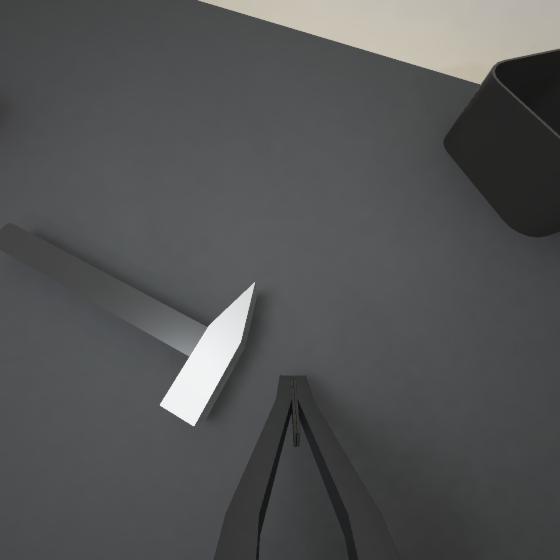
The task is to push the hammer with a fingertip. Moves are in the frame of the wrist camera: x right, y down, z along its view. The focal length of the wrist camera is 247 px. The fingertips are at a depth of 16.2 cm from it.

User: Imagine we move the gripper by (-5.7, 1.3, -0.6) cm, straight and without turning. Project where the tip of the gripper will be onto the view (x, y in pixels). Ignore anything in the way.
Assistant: (203, 405)

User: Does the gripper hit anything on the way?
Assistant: Yes.

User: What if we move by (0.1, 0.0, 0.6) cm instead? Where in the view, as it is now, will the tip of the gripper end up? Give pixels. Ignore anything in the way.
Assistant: (294, 378)

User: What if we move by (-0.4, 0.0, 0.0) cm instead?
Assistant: (286, 381)
